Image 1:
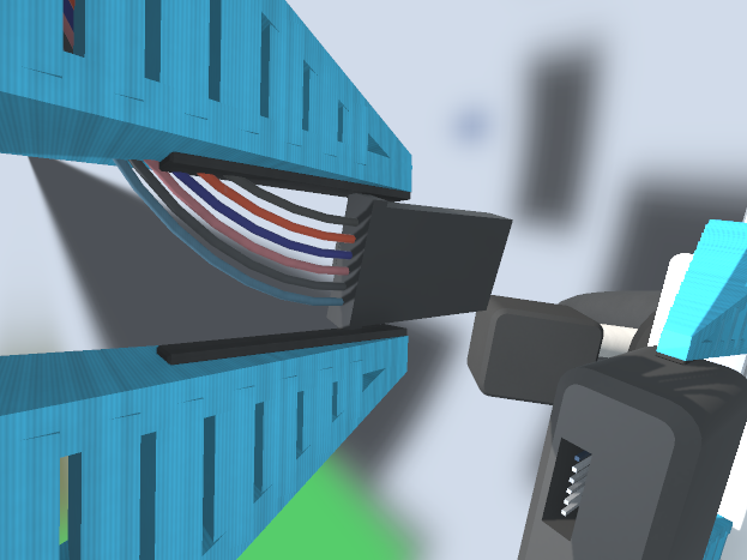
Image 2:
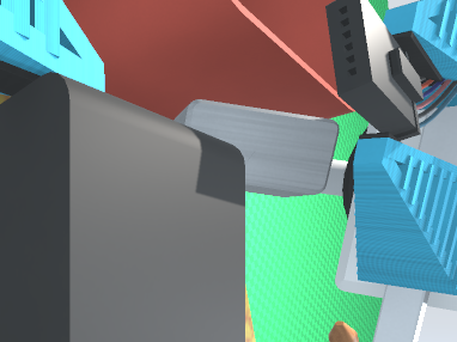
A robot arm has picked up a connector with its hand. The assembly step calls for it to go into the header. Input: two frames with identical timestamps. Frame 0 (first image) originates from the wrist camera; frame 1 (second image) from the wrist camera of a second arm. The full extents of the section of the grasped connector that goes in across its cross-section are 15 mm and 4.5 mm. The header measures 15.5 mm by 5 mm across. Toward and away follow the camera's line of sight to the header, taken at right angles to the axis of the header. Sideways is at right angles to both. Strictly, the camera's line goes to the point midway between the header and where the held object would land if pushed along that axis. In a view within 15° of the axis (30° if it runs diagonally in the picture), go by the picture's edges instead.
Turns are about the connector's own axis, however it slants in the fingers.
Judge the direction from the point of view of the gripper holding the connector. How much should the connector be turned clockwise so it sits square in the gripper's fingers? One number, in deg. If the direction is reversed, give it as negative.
-18
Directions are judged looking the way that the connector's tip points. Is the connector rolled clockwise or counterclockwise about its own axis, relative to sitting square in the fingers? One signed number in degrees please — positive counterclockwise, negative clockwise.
-18
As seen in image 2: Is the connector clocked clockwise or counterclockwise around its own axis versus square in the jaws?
counterclockwise
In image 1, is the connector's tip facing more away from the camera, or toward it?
away
